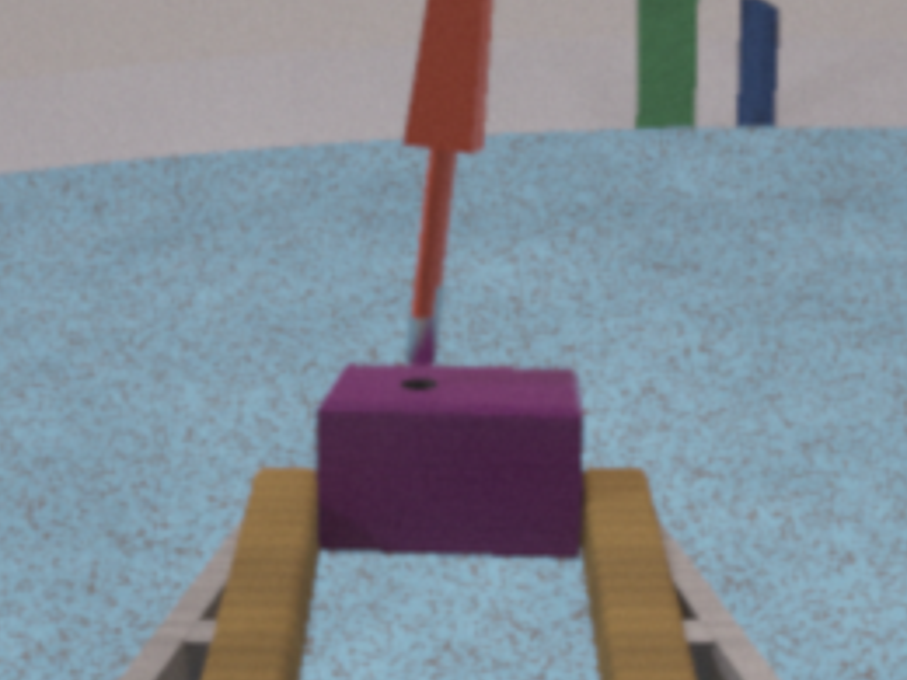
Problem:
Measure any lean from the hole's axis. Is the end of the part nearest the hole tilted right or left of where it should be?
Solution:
left
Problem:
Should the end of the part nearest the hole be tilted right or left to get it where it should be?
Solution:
right
